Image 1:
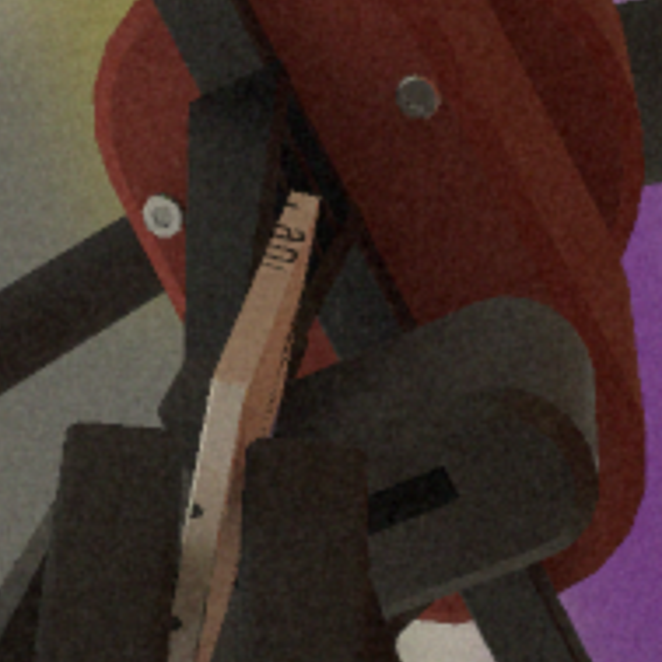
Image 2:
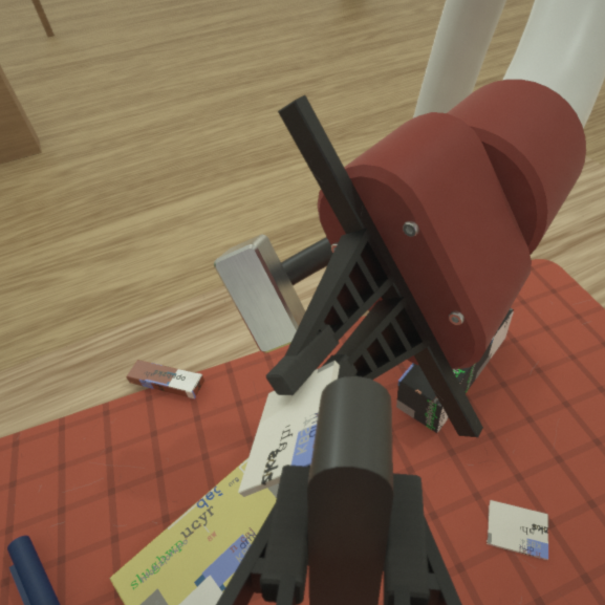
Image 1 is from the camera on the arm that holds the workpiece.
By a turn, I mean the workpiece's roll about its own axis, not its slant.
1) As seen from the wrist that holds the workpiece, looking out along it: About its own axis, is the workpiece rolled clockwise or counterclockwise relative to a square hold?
clockwise

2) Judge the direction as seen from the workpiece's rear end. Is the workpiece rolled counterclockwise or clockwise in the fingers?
clockwise
